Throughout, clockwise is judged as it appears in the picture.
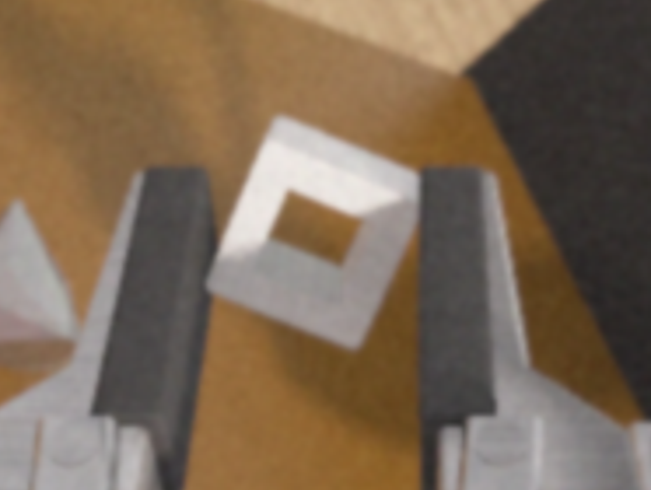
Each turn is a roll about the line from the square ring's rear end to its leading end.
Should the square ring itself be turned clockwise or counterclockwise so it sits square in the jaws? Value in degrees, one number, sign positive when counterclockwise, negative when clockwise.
24.0
